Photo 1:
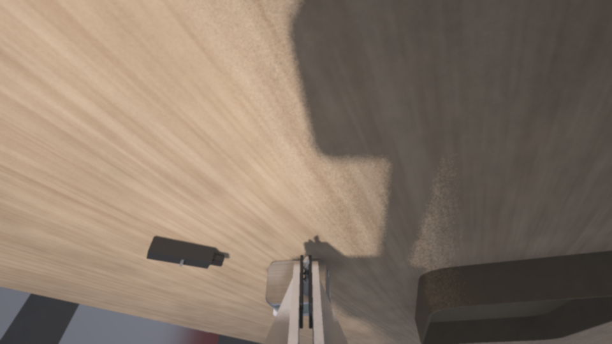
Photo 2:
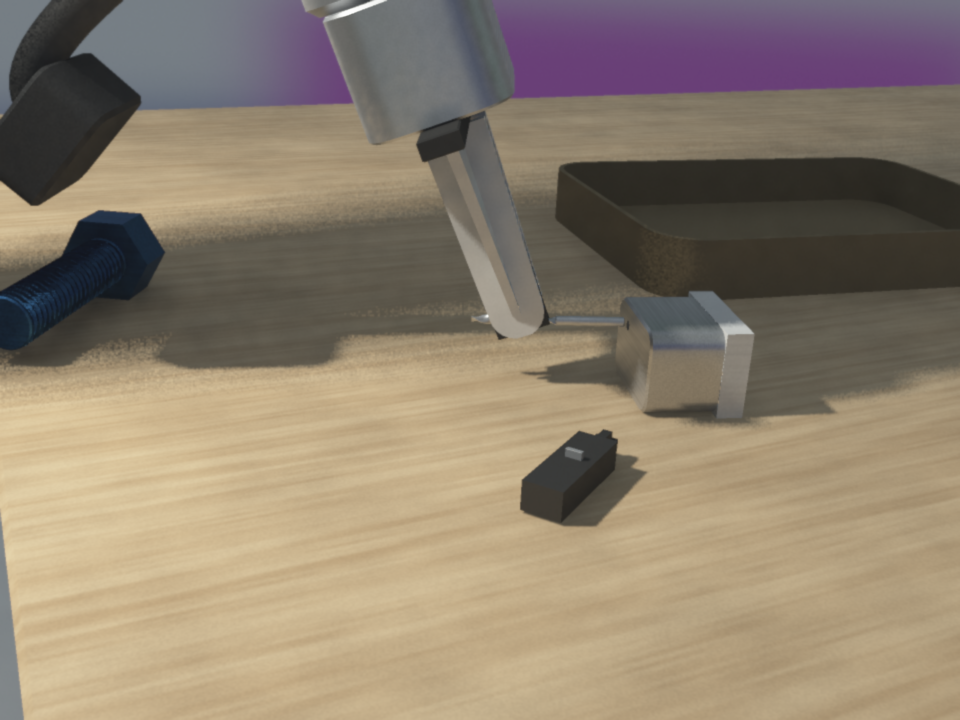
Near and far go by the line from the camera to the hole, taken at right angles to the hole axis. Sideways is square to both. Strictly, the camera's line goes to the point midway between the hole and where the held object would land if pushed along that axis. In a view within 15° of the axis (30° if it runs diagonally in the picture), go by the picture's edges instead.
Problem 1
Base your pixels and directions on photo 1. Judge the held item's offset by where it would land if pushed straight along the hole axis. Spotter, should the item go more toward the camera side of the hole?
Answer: No

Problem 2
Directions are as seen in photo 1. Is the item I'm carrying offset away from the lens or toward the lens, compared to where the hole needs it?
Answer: It's offset toward the lens.

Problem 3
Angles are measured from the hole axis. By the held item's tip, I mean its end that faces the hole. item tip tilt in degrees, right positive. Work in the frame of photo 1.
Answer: -8

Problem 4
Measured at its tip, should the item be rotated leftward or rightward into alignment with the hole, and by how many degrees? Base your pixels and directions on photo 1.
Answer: Rightward, 8°

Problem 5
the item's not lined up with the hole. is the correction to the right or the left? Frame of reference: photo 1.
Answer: to the right

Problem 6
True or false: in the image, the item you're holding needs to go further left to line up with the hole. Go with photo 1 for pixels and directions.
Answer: False

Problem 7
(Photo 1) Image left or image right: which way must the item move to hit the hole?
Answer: Image right
